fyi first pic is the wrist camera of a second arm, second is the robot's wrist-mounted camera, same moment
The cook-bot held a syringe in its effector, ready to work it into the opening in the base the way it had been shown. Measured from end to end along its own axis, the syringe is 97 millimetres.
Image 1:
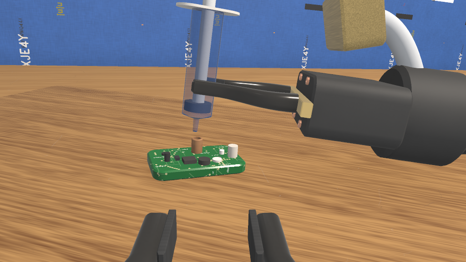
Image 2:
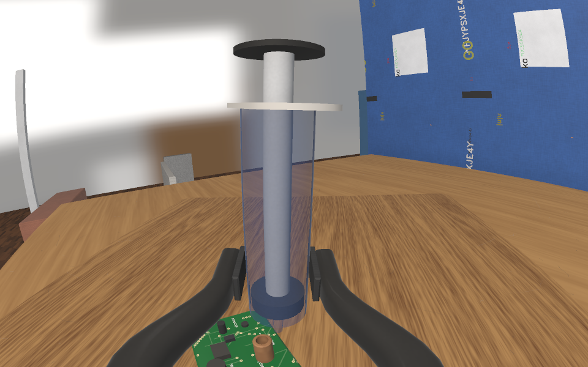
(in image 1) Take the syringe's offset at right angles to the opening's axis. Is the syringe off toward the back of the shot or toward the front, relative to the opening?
Toward the back
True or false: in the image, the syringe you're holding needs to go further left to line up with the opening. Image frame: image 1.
False
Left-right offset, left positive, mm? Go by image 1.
2 mm
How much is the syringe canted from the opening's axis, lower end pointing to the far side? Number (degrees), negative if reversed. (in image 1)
-3
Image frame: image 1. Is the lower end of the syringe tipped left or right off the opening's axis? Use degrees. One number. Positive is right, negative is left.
-4
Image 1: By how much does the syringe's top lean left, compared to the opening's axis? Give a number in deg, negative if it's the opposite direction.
-4
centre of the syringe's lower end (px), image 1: (194, 131)
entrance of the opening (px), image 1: (197, 138)
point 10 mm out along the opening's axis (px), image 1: (197, 124)
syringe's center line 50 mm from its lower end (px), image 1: (202, 59)
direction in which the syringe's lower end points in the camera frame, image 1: [-0.13, 0.96, 0.23]
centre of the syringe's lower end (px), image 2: (278, 329)
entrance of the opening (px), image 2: (262, 340)
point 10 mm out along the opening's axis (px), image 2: (259, 321)
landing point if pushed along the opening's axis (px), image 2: (278, 334)
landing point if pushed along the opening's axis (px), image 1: (194, 134)
